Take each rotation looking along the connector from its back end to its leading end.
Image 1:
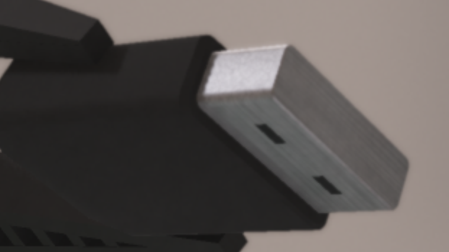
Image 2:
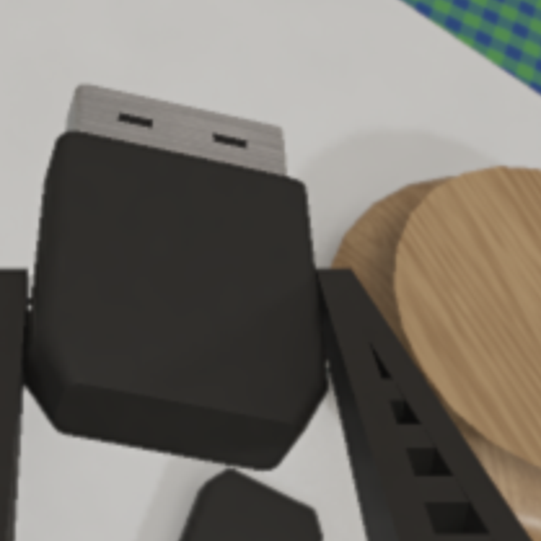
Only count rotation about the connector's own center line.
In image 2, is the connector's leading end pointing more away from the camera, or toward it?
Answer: away

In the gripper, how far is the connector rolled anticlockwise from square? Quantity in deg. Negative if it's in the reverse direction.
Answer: -14
